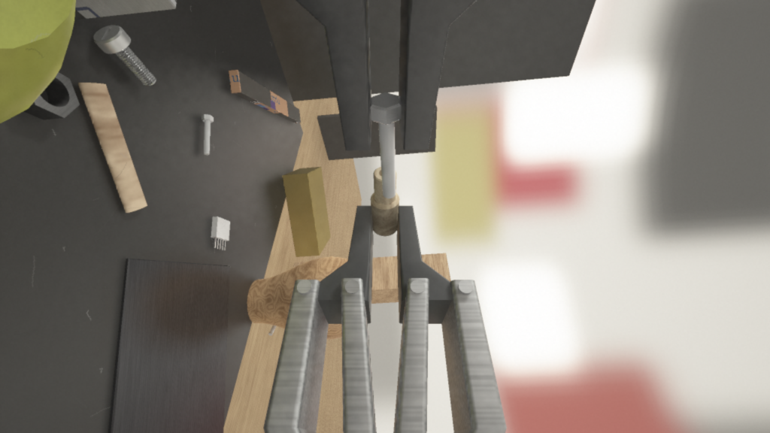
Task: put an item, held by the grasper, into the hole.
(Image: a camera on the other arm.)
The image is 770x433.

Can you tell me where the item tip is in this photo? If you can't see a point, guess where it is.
[389, 194]
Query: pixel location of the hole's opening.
[385, 172]
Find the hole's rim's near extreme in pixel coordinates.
[384, 177]
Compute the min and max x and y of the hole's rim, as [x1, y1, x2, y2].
[378, 169, 391, 176]
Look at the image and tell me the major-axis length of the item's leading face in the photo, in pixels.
10
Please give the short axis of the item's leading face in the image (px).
7
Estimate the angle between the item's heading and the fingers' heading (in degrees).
13
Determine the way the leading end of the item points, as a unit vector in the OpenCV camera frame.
[0.04, 0.65, 0.76]
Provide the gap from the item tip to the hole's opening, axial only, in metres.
0.004
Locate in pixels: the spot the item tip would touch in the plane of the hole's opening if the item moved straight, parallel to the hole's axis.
[389, 203]
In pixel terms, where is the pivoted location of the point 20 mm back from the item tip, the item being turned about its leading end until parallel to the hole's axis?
[390, 142]
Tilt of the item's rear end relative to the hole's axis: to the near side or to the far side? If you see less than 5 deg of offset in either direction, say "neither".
neither
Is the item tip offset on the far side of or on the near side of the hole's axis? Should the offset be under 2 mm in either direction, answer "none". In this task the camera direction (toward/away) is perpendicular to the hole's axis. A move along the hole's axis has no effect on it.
near side
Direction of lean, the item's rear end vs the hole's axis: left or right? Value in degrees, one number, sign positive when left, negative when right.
2
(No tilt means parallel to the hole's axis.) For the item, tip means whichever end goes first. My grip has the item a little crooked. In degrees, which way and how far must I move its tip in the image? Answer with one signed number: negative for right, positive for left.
2°
